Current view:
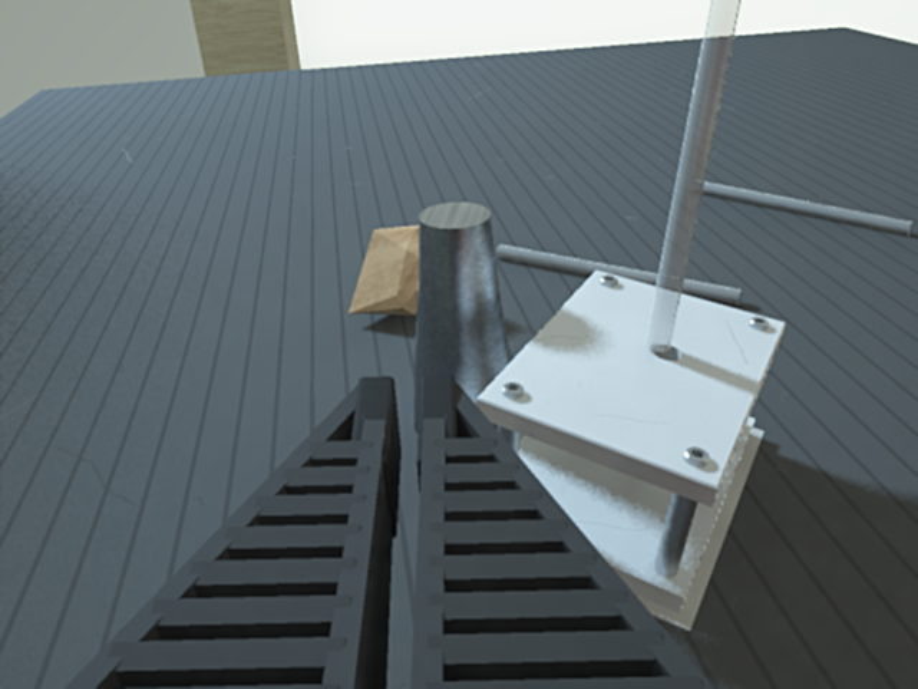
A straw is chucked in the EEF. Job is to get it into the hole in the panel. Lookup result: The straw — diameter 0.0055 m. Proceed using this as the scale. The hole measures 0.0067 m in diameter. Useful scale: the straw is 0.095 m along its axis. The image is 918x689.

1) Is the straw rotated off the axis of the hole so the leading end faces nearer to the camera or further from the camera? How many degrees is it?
7° nearer
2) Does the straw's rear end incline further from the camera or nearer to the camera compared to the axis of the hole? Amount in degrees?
7° further
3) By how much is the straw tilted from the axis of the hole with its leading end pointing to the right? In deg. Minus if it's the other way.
1
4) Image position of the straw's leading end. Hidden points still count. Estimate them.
(657, 346)
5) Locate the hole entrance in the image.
(667, 352)
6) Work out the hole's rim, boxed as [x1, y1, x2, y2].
[652, 344, 682, 361]
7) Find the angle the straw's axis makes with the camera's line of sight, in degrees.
66
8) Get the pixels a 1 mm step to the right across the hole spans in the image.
4.6
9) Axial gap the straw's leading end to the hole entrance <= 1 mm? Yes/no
yes
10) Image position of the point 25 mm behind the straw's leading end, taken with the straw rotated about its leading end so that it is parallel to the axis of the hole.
(679, 246)
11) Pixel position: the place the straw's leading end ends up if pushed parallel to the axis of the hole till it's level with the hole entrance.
(657, 349)
